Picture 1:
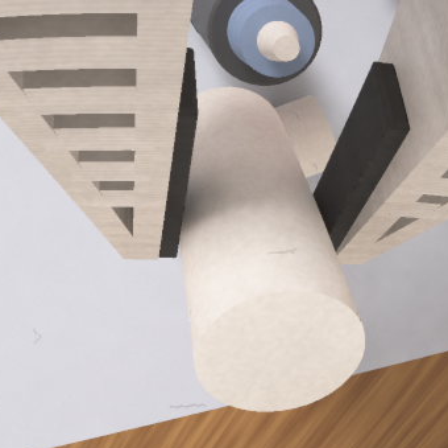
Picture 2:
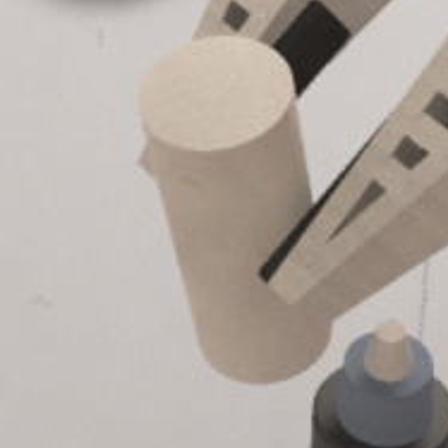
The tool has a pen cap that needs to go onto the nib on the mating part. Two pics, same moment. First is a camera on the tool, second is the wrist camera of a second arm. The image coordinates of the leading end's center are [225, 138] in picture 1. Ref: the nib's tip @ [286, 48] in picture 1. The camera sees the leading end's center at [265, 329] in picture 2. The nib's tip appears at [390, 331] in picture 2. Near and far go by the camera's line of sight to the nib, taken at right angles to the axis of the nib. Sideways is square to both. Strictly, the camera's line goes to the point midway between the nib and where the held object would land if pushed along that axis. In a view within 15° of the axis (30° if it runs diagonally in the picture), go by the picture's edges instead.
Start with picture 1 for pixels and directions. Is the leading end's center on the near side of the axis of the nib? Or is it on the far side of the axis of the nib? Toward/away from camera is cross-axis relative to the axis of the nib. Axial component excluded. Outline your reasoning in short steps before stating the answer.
Picture 1: leading end at [225, 138], nib at [286, 48]
Picture 2: leading end at [265, 329], nib at [390, 331]
Let g be the gap along the axis, d the offset away from picture 1's camera, and s the offset to the right in picture 1
s ≈ -15.8 mm
In picture 1 it looks 2.0 mm out along the axis: 0.28 g + 0.93 d + 0.25 s = 2.0
In picture 2 it looks -1.3 mm out along the axis: 0.69 g - 0.72 d - 0.1 s = -1.3
Solving: g = 1.9 mm, d = 5.8 mm
=> Far side
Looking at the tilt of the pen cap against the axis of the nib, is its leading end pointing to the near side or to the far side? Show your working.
Leading end at [225, 138]
30 mm back along its center line: [257, 260]
If it were straight, that would be at [260, 220]
The difference has a component of 34.0 px to the far side
At about 7.65 px/mm, that's 34.0 / 7.65 = 4.4 mm
Its rear end leans asin(4.4 / 30) = 8° that way, so its leading end points to the near side
=> Near side
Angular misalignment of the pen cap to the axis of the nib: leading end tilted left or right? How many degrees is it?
Right, 6°
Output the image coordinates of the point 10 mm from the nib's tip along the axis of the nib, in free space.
[302, 62]
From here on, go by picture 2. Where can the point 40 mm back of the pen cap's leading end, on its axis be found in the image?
[221, 125]
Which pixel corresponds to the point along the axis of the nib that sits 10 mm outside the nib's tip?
[395, 278]
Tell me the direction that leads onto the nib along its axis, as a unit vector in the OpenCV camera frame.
[0.02, 0.75, 0.66]
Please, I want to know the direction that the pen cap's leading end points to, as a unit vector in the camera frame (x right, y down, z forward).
[0.16, 0.67, 0.73]
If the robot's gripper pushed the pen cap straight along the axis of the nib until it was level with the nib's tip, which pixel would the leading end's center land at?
[265, 339]
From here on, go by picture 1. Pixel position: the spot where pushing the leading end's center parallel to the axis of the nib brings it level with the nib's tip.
[223, 134]
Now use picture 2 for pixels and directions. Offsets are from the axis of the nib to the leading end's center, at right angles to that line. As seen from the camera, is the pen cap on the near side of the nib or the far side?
near
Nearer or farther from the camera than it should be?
nearer
